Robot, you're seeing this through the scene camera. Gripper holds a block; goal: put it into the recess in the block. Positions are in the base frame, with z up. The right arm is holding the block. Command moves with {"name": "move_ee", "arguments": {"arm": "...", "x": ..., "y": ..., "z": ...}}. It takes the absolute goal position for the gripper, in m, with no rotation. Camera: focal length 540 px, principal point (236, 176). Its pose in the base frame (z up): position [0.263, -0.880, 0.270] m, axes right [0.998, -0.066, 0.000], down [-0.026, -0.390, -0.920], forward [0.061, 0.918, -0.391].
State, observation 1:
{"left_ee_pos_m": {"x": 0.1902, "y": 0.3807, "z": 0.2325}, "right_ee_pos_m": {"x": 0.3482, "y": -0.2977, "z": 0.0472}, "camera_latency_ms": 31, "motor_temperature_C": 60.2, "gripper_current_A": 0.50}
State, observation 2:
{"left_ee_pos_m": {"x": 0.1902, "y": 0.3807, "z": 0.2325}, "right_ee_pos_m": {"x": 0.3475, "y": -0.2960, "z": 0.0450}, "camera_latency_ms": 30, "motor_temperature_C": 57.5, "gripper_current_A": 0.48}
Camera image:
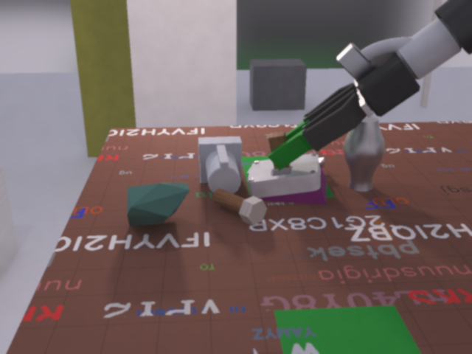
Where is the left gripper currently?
{"x": 0.1902, "y": 0.3807, "z": 0.2325}

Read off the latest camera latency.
30 ms
